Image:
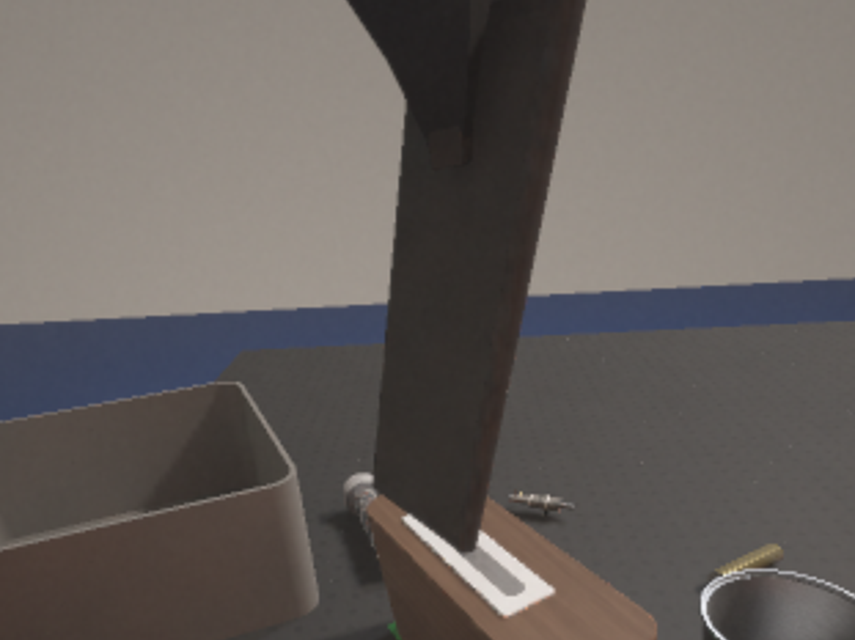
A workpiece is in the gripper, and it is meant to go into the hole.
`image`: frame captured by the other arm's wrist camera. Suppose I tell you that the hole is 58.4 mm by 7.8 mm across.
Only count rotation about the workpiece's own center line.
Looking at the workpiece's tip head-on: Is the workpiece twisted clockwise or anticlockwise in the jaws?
Anticlockwise
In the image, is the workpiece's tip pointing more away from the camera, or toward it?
Away
